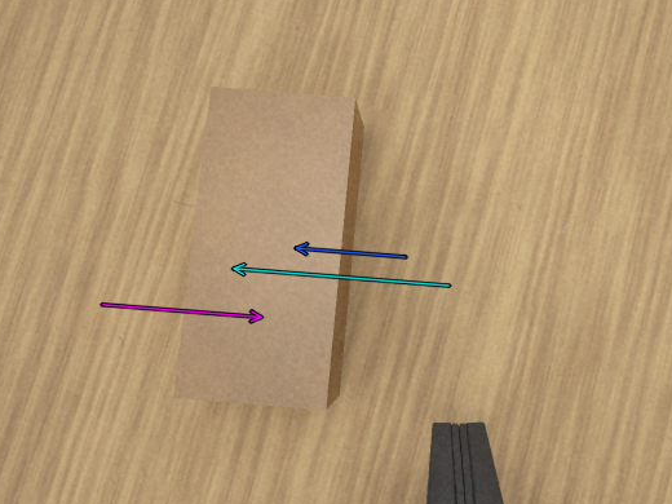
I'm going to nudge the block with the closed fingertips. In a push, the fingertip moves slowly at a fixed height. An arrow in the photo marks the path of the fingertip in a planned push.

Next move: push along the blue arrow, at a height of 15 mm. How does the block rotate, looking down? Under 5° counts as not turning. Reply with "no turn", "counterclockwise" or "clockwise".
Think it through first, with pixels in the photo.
The push goes from [405, 256] to [296, 248].
In the photo, it goes mostly left.
The center of mass is at [278, 248].
The push's line passes through the center of mass.
Pushing left, through the center of mass, slides it with almost no turn.
Answer: no turn
